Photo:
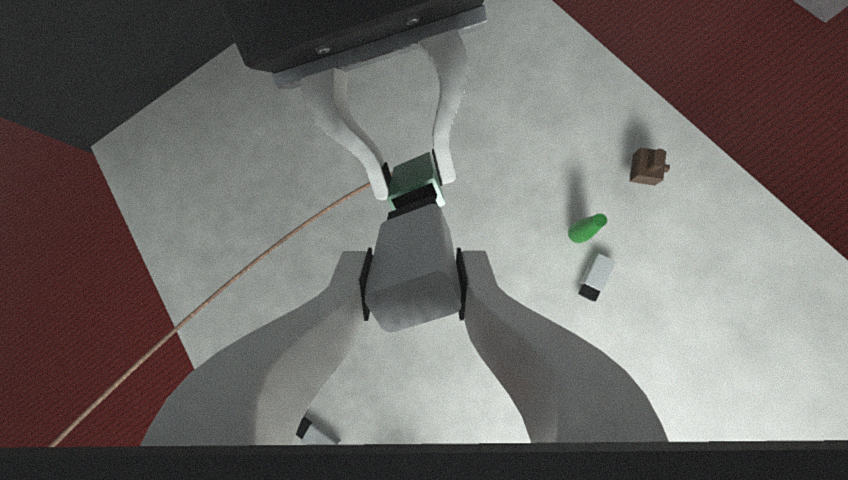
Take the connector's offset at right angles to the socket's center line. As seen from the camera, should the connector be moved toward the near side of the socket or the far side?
far

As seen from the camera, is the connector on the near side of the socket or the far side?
near

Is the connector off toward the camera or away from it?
toward
